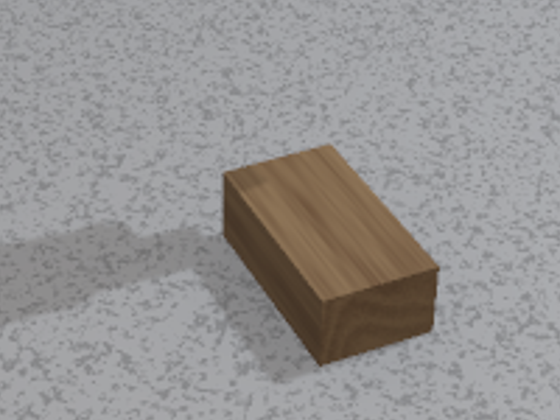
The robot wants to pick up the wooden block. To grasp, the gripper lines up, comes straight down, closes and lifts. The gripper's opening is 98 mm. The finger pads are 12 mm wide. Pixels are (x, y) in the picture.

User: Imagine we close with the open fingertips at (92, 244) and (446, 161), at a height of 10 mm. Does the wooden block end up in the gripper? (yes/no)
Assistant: yes
